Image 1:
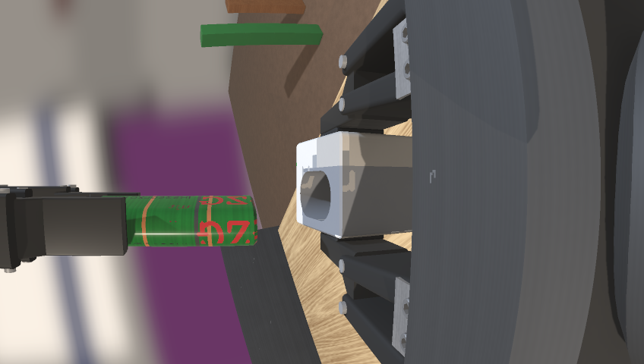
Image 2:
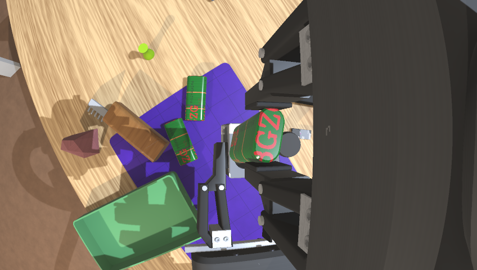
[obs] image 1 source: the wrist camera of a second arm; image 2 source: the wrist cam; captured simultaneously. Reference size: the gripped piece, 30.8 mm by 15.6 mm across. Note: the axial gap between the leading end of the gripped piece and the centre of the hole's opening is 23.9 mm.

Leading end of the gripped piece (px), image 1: (254, 219)
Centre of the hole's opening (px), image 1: (313, 195)
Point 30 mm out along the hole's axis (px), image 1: (241, 196)
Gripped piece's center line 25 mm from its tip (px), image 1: (194, 219)
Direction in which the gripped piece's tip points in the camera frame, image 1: [0.96, 0.00, 0.28]
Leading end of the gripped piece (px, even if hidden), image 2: (240, 143)
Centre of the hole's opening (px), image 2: (245, 149)
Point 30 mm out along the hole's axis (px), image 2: (254, 152)
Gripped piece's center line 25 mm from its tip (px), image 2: (248, 141)
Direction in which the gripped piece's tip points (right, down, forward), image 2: [-0.23, 0.12, 0.97]
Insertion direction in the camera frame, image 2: [-0.23, 0.00, 0.97]
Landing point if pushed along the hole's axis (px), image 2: (234, 142)
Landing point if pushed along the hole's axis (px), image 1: (308, 217)
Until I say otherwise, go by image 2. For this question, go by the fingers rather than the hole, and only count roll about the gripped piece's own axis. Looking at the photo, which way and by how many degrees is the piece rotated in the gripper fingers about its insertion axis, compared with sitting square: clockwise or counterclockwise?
clockwise, 13°
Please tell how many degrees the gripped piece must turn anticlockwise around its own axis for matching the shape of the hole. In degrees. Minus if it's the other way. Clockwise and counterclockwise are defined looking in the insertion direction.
13
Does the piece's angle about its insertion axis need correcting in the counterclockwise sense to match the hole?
Yes.
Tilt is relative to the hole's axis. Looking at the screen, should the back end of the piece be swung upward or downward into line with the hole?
downward
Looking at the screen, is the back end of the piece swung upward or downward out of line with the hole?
upward
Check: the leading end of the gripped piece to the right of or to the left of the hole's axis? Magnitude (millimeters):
9.9 mm left
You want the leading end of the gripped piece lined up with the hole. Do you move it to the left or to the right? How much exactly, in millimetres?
9.9 mm right
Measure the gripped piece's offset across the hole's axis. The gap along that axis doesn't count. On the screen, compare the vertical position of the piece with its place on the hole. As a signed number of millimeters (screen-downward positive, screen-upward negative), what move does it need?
+6.5 mm
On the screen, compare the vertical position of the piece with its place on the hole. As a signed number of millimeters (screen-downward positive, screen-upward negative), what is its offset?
-6.5 mm
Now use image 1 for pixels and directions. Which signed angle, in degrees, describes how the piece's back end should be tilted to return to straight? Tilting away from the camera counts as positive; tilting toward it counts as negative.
-7°
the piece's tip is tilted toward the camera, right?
yes
